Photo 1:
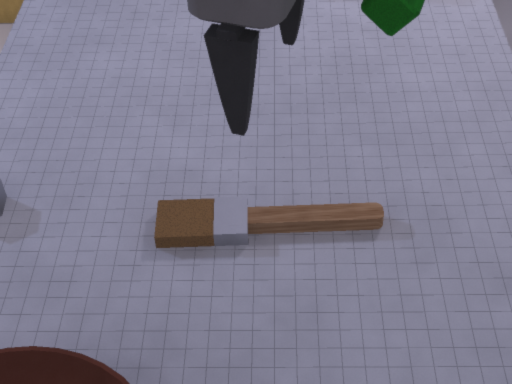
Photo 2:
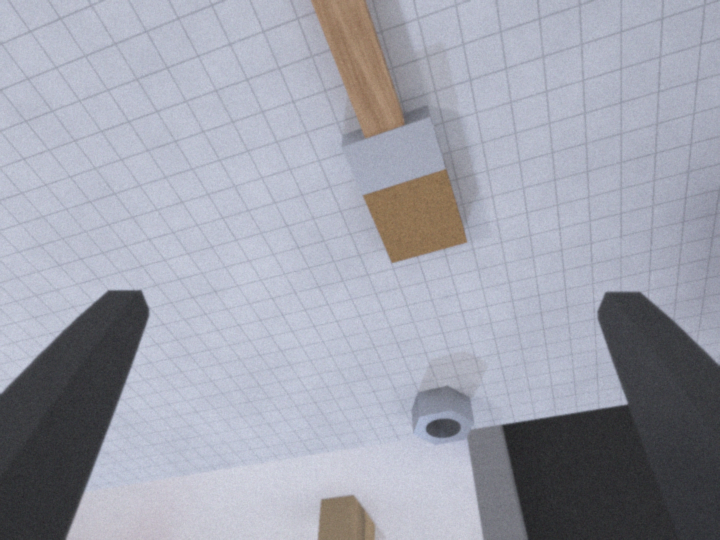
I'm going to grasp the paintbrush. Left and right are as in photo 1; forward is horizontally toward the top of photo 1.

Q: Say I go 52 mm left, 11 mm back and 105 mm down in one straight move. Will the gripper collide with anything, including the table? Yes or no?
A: No
